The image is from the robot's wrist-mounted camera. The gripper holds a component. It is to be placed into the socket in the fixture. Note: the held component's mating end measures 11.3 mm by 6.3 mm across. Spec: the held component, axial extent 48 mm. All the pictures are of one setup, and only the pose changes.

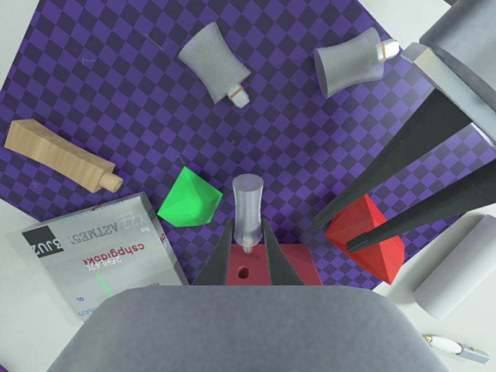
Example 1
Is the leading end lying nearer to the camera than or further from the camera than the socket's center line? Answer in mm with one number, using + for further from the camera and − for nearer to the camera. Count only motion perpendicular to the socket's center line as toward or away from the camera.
0.2
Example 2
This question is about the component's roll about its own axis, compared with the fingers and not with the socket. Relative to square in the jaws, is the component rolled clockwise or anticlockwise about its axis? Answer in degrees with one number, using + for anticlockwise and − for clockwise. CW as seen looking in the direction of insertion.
-1
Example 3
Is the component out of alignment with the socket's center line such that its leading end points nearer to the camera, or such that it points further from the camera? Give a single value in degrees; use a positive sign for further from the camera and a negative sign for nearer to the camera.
2
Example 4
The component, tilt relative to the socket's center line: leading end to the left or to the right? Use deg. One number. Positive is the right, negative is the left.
0
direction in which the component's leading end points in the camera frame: [0.00, 0.93, 0.36]

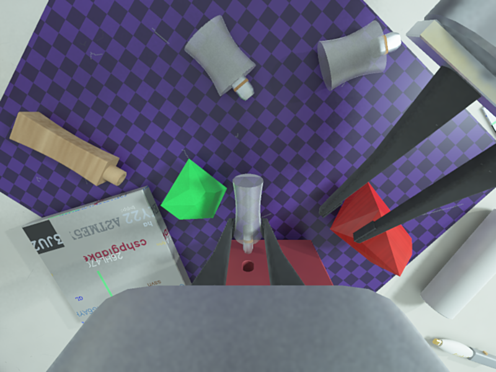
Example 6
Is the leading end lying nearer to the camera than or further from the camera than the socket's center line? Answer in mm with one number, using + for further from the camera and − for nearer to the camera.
0.0
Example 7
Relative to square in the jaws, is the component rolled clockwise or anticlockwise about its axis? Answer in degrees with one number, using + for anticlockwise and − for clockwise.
0
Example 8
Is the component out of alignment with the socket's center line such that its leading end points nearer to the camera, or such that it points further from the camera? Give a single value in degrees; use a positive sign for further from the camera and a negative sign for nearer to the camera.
0
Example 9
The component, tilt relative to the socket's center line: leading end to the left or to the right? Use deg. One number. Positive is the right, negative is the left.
0
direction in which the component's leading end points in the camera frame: [0.00, 0.96, 0.29]

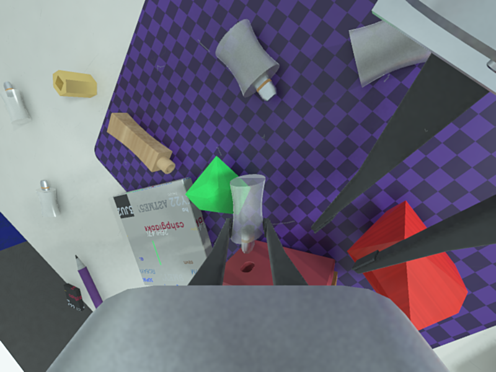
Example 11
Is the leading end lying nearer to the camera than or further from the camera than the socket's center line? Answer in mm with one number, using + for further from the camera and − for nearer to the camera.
0.3
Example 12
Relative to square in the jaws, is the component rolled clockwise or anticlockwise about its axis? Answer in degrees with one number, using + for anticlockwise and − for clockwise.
-26
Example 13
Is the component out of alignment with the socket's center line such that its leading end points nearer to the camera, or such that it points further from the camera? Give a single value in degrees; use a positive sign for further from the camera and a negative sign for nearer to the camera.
0
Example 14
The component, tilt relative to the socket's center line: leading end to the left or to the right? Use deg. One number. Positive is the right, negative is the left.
0
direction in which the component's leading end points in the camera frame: [0.00, 0.96, 0.28]

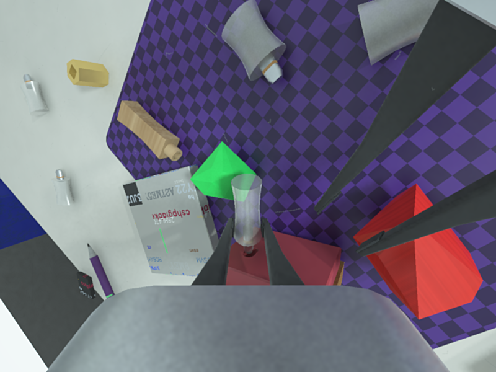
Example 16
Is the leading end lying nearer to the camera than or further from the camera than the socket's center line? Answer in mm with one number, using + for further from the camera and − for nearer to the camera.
0.8
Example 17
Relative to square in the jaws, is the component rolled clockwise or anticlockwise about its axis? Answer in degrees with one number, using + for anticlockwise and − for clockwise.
0
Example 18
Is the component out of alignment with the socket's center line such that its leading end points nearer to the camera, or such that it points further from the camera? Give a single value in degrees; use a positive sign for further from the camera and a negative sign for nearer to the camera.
3
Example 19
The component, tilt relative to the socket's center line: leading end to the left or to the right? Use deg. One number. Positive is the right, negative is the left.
2
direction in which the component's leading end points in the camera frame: [0.02, 0.94, 0.33]

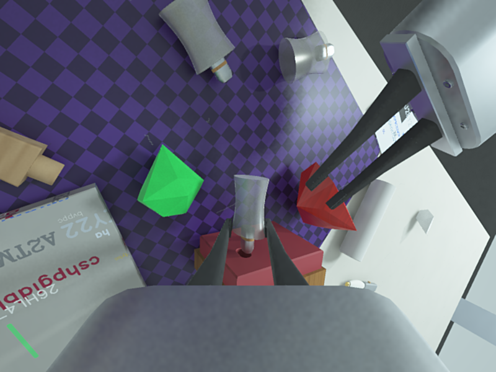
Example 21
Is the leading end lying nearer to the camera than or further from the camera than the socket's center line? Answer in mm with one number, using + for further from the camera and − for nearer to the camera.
-1.3
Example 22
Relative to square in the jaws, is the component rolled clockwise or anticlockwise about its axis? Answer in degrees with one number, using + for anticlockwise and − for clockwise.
28
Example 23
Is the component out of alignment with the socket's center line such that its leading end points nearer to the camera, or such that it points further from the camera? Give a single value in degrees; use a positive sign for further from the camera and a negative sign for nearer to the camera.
-7
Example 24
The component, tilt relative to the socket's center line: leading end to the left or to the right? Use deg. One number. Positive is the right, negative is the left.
0
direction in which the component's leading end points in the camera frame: [-0.06, 0.99, 0.13]

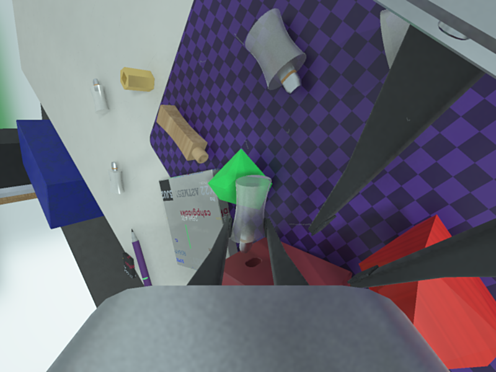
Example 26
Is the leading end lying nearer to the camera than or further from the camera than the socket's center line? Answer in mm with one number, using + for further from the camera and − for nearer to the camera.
1.8
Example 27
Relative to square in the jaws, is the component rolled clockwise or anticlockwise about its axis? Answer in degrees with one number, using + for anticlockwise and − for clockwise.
-29
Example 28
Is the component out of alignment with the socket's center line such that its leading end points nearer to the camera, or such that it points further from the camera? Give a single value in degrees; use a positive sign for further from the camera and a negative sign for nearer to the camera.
0
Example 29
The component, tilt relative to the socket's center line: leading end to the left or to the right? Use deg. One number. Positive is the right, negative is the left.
-5
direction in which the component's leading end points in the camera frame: [-0.11, 0.95, 0.29]

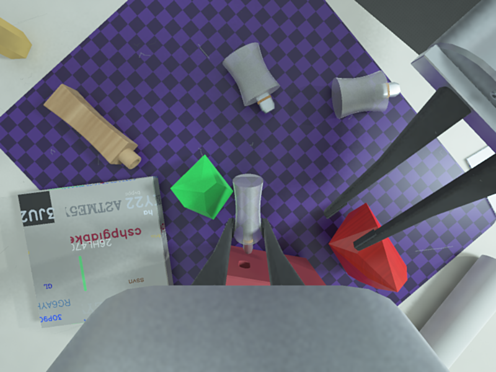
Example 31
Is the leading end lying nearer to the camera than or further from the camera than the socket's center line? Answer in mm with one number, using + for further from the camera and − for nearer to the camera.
1.7
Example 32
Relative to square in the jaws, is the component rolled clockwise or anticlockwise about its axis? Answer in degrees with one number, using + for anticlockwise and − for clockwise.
0
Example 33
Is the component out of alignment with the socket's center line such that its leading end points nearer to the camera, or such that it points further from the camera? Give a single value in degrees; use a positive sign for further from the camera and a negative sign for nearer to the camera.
14
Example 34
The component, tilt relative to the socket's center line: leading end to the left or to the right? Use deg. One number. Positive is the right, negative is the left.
9
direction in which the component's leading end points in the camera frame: [0.00, 0.96, 0.29]

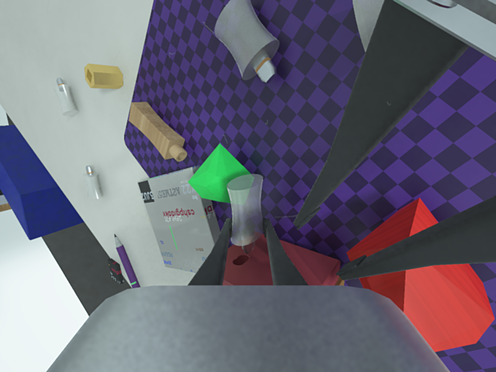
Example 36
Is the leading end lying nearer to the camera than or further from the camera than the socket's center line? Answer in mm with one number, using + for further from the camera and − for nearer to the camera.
6.1
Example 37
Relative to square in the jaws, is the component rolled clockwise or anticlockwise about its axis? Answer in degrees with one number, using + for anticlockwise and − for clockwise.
-26
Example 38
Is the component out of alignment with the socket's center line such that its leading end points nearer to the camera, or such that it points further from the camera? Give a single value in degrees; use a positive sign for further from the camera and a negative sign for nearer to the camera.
1
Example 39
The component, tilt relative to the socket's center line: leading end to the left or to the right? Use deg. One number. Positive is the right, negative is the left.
1
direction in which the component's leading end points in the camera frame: [0.04, 0.94, 0.34]
